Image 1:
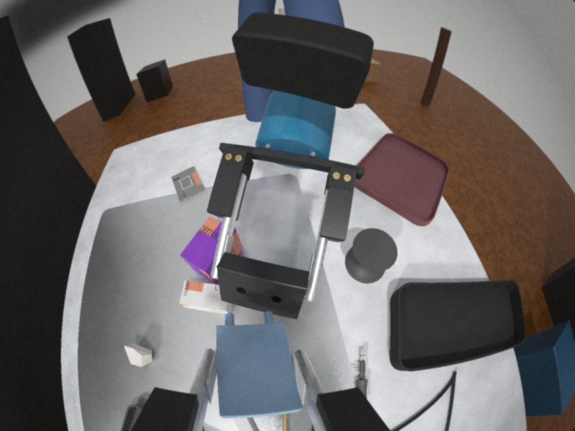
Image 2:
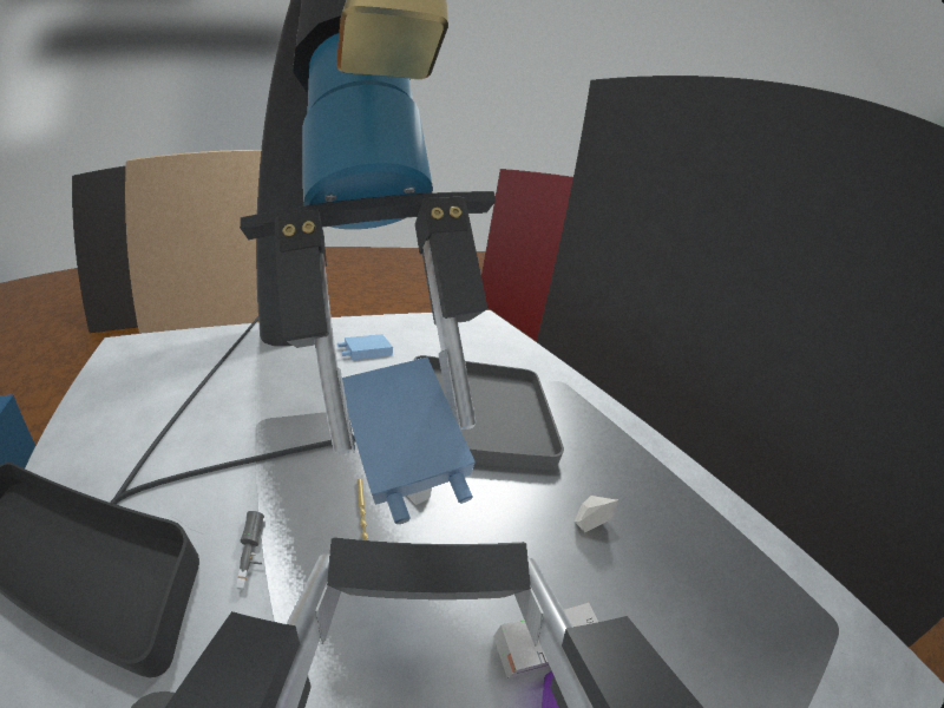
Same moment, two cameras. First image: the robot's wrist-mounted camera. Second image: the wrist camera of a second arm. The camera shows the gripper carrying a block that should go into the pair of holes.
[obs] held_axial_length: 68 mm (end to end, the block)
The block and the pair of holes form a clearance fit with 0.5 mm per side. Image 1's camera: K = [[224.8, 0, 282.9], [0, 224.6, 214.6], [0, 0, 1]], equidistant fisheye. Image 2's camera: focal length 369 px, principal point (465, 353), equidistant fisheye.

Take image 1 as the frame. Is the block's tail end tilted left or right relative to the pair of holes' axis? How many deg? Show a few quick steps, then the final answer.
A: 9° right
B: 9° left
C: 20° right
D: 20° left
Tip at (248, 314)
50 mm back along its center line: (257, 386)
If it were straight, that would be at (224, 382)
The difference has a component of 32.2 px right
At about 1.84 px/mm, that's 32.2 / 1.84 = 17.5 mm
Its tail end leans asin(17.5 / 50) = 20° that way, so its tip points left
So: C
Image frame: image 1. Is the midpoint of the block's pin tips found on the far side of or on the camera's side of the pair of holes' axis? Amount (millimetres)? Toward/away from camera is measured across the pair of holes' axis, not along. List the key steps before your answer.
Image 1: tip at (248, 314), pair of holes at (258, 295)
Image 2: tip at (435, 511), pair of holes at (429, 553)
Let g be the gap along the axis, d the offset away from image 1's camera, and s the offset to the right in image 1
s ≈ -2.0 mm
In image 1 it looks 14.4 mm out along the axis: 0.82 g + 0.57 d = 14.4
In image 2 it looks 16.2 mm out along the axis: 0.98 g - 0.18 d - 0.03 s = 16.2
Solving: g = 16.7 mm, d = 1.2 mm
So: Far side, 1.2 mm
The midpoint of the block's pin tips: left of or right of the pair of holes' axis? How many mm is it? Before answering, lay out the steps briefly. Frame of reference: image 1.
Tip at (248, 314), pair of holes at (258, 295)
Gap along the axis ≈ 16.6 mm
Pushed straight in, it lands at (255, 295)
Its miss has a component of 2.9 px left
Scale that way ≈ 1.42 px/mm
Offset = 2.9 / 1.42 = 2.0 mm
So: Left, 2.0 mm
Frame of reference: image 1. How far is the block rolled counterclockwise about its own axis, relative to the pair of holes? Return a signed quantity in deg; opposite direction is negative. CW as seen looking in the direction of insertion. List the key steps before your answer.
Across its tip, its midline runs from (224, 314) to (272, 312)
Matched to the pair of holes, that would run from (224, 314) to (272, 312)
So it's rolled about 0°
So: 0
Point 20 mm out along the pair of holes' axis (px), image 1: (250, 318)
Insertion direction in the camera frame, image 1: [0.19, -0.52, 0.83]
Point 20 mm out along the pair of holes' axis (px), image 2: (429, 502)
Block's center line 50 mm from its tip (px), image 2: (395, 405)
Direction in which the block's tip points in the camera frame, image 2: [0.38, 0.73, -0.57]
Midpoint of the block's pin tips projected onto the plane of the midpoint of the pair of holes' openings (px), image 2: (435, 554)
